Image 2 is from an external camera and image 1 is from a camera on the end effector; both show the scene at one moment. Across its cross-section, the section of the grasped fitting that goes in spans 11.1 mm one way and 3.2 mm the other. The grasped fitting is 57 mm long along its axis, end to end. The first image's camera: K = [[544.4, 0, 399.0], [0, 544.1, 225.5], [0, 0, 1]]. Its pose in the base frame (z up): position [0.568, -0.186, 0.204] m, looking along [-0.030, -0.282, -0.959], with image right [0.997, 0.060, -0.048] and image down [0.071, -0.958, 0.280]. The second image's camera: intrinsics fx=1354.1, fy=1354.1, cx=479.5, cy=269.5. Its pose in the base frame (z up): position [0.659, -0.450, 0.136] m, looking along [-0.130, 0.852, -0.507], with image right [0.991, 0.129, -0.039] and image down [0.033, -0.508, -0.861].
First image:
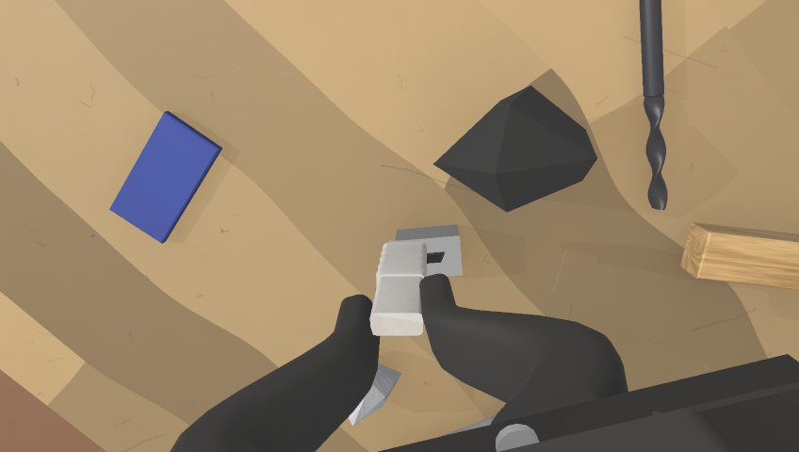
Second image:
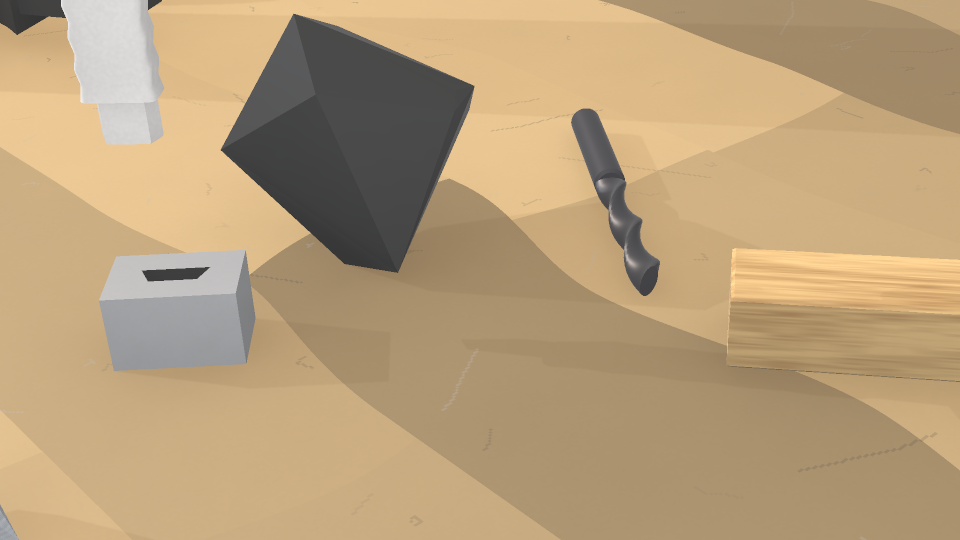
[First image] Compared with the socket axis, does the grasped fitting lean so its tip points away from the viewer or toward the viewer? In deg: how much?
0 deg

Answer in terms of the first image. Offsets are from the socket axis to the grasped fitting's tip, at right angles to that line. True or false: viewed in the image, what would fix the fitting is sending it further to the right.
True

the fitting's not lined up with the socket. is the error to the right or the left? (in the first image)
to the left

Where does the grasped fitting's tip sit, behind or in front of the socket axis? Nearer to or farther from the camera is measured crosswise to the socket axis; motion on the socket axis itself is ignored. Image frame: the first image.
In front

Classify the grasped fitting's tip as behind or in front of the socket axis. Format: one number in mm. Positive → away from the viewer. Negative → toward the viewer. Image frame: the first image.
-11.5

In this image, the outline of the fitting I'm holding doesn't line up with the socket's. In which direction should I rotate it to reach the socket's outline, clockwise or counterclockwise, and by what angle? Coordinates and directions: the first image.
Counterclockwise, 5°.

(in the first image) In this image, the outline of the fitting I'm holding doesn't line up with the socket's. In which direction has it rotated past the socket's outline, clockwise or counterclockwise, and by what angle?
Clockwise, 5°.
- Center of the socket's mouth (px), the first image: (429, 258)
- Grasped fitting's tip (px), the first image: (405, 245)
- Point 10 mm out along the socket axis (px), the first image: (429, 267)
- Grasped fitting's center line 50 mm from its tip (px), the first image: (398, 311)
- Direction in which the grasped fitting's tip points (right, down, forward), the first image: [0.05, -0.28, 0.96]
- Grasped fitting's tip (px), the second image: (131, 140)
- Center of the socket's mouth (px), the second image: (174, 274)
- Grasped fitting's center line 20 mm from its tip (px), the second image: (111, 33)
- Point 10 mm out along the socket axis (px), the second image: (165, 225)
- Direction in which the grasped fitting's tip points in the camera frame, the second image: [0.04, 0.86, 0.51]
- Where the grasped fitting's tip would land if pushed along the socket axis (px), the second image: (150, 241)
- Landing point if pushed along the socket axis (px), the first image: (408, 227)

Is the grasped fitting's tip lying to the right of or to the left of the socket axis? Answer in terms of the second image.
Left

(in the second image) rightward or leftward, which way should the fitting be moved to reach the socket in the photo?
rightward
